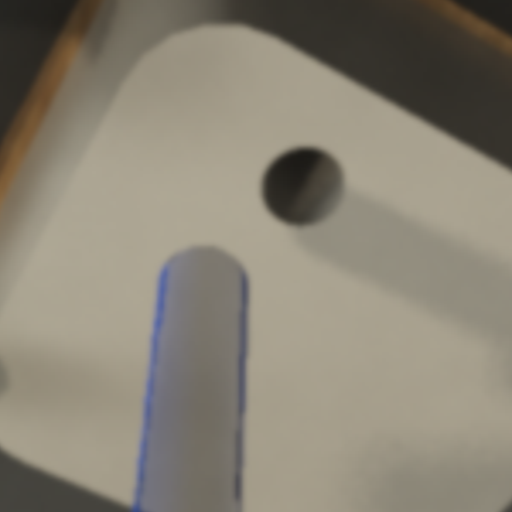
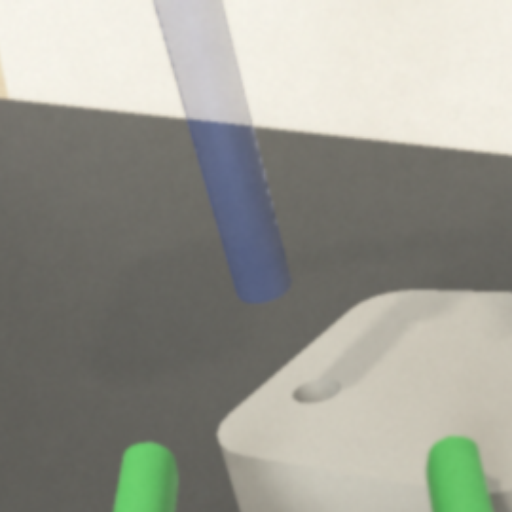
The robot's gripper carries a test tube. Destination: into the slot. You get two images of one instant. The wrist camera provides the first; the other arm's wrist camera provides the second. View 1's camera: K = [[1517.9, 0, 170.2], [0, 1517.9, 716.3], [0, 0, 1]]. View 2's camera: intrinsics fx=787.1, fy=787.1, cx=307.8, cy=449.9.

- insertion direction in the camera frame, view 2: [0.20, 0.84, 0.51]
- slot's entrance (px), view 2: [316, 390]
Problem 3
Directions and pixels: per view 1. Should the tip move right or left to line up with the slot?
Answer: right
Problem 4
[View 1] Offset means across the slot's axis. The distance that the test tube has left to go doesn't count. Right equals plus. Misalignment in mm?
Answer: -11.8 mm
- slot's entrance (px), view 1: [303, 187]
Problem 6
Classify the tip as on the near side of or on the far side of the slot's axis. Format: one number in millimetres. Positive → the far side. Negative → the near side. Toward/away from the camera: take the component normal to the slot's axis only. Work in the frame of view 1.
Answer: -4.6
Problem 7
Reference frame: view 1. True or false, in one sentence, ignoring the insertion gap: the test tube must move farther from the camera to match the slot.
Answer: True, it must move farther from the camera.
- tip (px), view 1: [203, 282]
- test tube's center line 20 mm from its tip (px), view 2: [234, 175]
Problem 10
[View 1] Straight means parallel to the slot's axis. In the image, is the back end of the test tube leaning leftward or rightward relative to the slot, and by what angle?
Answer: Leftward, 3°
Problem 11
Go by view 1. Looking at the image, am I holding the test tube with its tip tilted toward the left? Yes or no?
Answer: No
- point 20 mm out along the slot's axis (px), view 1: [314, 278]
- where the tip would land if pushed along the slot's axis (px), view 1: [200, 160]
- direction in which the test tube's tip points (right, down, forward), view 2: [0.21, 0.81, 0.55]
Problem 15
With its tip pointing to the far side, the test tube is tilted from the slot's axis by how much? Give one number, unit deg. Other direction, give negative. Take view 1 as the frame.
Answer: 1
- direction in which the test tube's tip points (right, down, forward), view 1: [0.05, -0.72, 0.69]
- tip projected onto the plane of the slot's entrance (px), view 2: [296, 423]
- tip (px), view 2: [265, 292]
